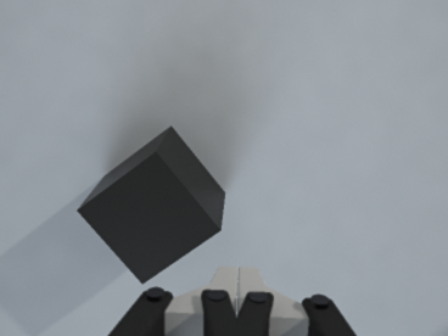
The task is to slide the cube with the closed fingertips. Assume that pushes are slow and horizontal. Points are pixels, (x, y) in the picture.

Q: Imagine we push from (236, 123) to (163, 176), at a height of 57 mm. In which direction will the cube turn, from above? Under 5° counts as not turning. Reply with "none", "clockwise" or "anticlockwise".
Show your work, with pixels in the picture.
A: In the picture, it goes mostly left.
The center of mass is at (157, 200). Projected to the push's height, it's at (151, 215).
The push's line passes above the center of mass.
Pushing left, above the center of mass, turns it counterclockwise.
Answer: anticlockwise
